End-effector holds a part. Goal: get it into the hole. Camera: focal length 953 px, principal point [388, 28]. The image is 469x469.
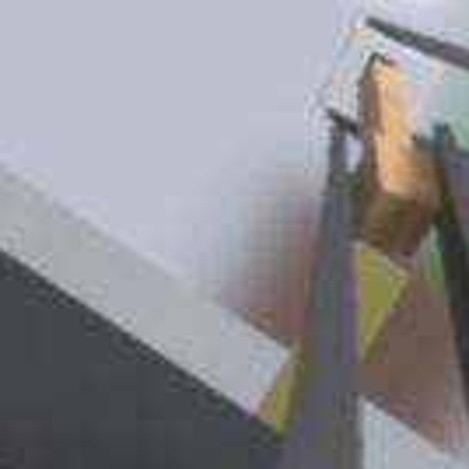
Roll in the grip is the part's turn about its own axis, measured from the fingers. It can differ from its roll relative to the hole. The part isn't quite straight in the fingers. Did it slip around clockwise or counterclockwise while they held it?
It slipped around clockwise, 29 degrees.
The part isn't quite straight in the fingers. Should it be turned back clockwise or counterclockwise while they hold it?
It should be turned back counterclockwise, 29 degrees.
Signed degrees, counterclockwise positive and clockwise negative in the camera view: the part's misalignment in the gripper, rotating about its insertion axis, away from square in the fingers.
-29°
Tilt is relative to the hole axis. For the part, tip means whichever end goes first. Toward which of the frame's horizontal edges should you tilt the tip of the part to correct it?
Toward the bottom edge
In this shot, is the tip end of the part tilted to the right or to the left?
It's tilted to the left.
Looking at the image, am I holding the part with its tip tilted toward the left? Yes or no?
Yes
